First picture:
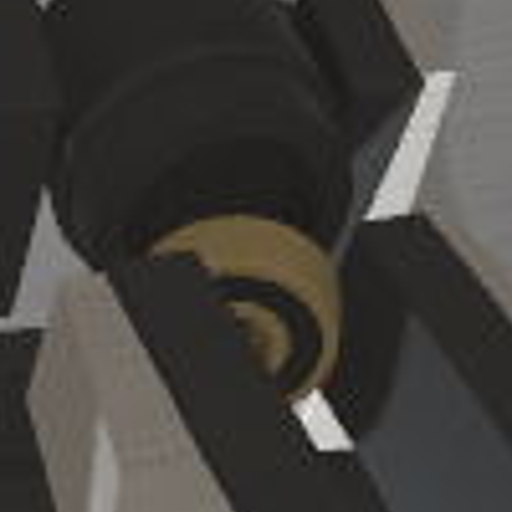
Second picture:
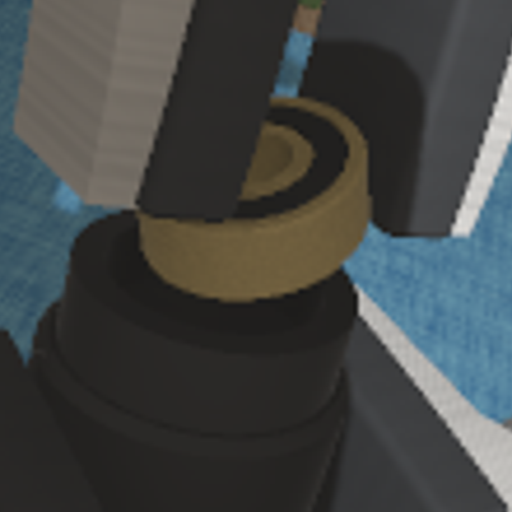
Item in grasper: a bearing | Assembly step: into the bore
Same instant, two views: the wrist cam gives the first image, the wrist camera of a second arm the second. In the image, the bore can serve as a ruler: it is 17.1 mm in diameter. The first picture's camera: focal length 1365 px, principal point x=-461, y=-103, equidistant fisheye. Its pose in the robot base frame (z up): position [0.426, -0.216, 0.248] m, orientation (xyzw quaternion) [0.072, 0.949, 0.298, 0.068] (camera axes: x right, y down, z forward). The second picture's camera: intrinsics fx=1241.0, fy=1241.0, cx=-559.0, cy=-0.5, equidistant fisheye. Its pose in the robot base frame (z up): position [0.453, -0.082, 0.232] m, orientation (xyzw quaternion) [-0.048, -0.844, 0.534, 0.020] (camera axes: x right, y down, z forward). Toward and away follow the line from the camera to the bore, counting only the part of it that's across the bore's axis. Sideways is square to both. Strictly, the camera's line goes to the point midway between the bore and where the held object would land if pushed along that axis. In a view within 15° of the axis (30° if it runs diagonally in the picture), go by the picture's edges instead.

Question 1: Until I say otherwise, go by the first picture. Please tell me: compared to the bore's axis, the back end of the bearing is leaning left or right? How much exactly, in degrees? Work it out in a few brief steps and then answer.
Leading end at x=234, y=301
10 mm back along its center line: x=225, y=393
If it were straight, that would be at x=272, y=395
The difference has a component of 42.9 px left
At about 14.13 px/mm, that's 42.9 / 14.13 = 3.0 mm
Its back end leans asin(3.0 / 10) = 17° that way, so its leading end points right
Answer: 17° left

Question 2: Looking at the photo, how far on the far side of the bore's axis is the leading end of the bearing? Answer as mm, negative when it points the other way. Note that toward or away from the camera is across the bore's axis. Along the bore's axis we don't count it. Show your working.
The first picture: leading end at x=234, y=301, bore at x=224, y=225
The second picture: leading end at x=255, y=222, bore at x=216, y=272
Let g be the gap along the axis, d the offset away from the first picture's camera, and s the offset to the right in the first picture
s ≈ -1.6 mm
In the first picture it looks 5.6 mm out along the axis: 0.71 g + 0.71 d + 0.01 s = 5.6
In the second picture it looks 3.8 mm out along the axis: 0.9 g - 0.15 d + 0.41 s = 3.8
Solving: g = 5.4 mm, d = 2.5 mm
Answer: +2.5
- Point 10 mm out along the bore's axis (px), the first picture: x=262, y=313
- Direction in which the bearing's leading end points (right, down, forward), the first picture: [0.45, -0.42, 0.79]
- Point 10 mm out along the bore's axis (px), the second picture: x=245, y=141
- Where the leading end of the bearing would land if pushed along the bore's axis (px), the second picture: x=237, y=292
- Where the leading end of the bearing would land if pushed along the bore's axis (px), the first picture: x=215, y=255
